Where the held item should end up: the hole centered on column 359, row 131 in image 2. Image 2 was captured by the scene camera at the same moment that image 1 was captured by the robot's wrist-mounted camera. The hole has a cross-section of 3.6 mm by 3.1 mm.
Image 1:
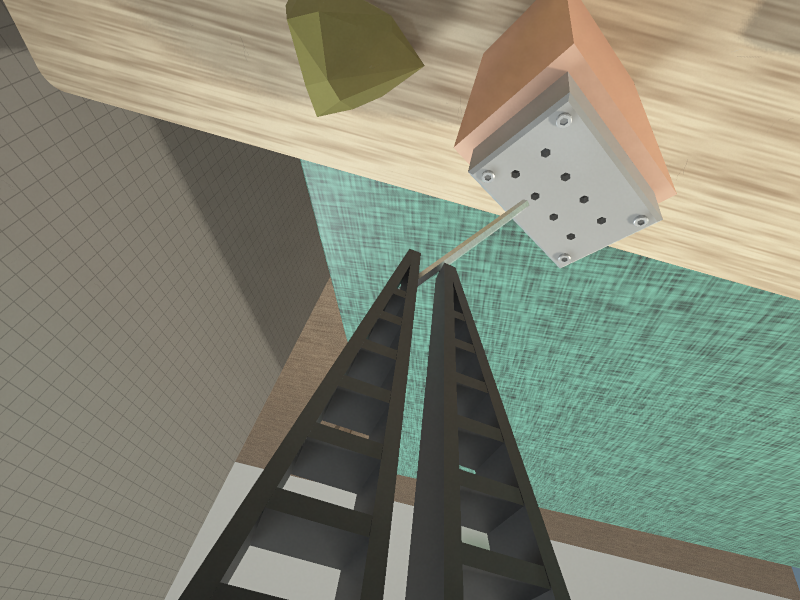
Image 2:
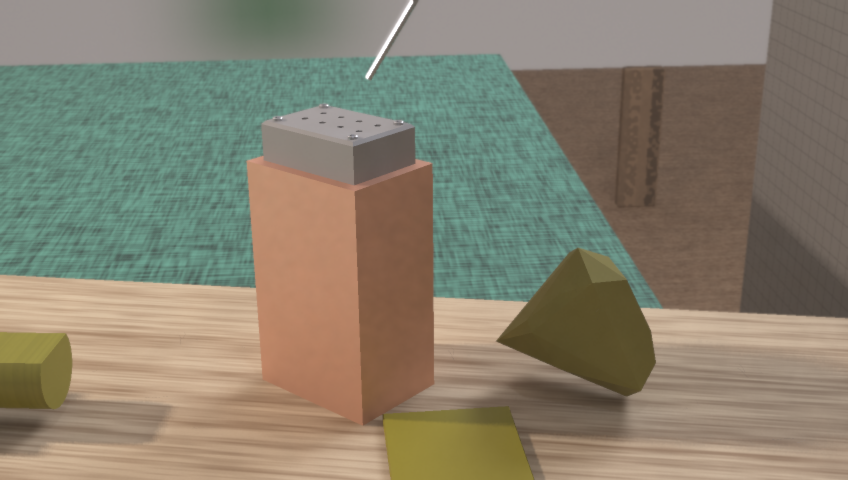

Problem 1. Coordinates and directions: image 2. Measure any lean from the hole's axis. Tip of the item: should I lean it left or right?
Right.
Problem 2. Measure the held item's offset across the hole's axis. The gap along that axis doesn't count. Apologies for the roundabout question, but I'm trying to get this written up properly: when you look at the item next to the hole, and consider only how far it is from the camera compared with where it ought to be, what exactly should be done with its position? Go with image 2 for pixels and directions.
Move it closer to the camera
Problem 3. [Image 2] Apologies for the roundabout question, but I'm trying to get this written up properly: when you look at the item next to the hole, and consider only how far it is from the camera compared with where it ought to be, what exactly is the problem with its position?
It's too far from the camera
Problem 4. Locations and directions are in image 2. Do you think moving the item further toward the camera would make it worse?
No
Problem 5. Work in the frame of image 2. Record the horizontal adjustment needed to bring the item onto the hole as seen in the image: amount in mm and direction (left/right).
4.9 mm left
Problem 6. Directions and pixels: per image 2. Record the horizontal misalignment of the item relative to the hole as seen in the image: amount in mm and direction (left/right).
4.9 mm right
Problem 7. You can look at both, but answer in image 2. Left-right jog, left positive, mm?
4.9 mm
